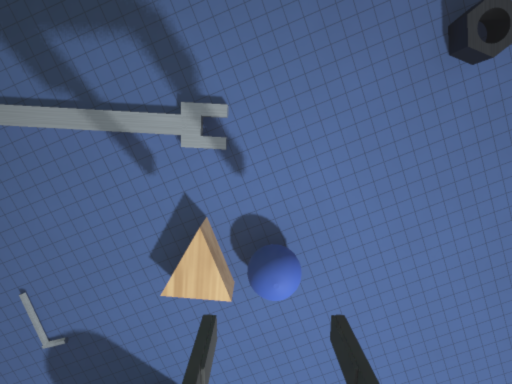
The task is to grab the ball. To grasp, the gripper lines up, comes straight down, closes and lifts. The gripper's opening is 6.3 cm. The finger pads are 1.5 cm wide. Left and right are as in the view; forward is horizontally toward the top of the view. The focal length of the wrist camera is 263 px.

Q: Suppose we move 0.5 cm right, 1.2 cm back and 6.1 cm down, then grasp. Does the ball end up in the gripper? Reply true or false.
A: false

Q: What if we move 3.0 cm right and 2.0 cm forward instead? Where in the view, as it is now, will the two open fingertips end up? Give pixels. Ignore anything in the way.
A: [271, 294] and [387, 295]

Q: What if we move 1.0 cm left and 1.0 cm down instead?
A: [202, 314] and [308, 315]

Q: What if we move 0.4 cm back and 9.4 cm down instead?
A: [232, 259] and [301, 259]

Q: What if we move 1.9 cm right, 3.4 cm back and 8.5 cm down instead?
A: [253, 295] and [323, 295]
